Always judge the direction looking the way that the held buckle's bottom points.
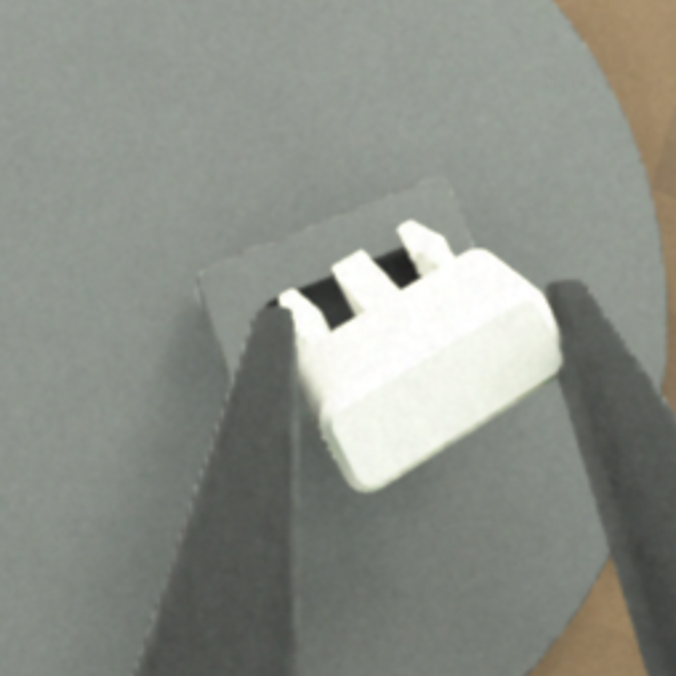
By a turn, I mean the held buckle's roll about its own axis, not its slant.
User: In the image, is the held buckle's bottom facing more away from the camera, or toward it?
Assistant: away

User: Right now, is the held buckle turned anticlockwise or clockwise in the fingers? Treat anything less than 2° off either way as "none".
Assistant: anticlockwise
